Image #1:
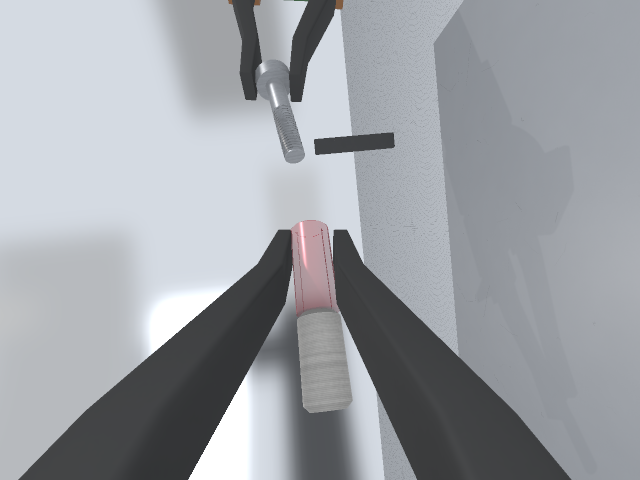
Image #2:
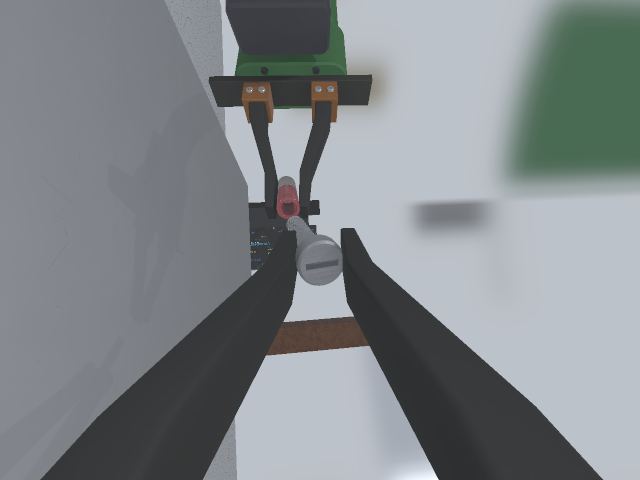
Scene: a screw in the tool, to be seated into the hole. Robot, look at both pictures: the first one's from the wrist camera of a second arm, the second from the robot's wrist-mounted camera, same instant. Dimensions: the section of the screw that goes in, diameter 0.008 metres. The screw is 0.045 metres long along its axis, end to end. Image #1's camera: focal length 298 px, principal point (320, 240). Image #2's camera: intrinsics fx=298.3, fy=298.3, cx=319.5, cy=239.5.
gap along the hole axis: 29.9 mm
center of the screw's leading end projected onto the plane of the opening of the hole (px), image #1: (301, 225)

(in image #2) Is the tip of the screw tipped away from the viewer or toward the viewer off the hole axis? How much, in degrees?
away, 4.7 degrees

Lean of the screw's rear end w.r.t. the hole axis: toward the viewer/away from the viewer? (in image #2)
toward
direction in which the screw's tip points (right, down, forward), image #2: [-0.26, -0.32, 0.91]
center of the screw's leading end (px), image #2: (295, 224)
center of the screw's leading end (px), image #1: (295, 157)
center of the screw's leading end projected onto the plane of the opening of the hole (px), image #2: (292, 203)
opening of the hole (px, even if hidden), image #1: (309, 229)
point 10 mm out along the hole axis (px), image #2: (288, 215)

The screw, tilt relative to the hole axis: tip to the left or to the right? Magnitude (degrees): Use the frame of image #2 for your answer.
left, 8.6 degrees

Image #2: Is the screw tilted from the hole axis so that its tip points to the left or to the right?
left
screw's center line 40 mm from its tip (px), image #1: (274, 83)
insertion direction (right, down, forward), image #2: [-0.12, -0.42, 0.90]
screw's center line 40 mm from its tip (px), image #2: (318, 258)

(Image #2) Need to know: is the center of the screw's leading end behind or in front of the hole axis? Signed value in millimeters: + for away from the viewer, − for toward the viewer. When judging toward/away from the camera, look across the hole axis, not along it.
-2.8
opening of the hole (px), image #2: (288, 208)

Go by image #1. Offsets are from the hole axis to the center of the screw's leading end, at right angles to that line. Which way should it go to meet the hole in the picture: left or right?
Right

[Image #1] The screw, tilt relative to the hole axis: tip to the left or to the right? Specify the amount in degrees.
right, 8.3 degrees

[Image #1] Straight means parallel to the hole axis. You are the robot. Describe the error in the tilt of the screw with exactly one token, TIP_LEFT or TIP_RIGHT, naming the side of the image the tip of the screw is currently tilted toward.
TIP_RIGHT
